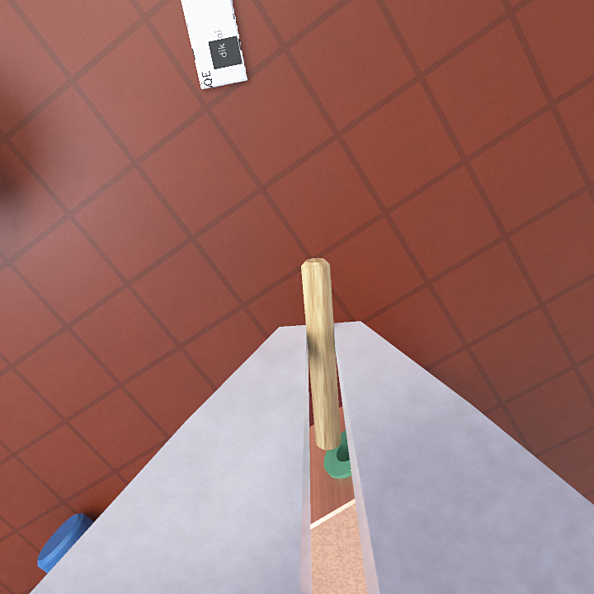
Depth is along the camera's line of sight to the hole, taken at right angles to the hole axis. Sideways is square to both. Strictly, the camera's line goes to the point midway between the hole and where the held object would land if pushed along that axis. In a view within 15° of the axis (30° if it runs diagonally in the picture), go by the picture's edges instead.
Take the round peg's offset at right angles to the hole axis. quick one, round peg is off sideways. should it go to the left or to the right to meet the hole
to the right
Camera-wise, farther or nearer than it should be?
Farther
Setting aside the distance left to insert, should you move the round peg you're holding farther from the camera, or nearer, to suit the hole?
Nearer
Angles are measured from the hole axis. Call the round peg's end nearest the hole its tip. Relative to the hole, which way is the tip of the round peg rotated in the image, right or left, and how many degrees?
Left, 31 degrees
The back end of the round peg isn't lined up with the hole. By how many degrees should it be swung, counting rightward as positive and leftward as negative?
-31°
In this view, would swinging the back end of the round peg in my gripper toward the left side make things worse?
No
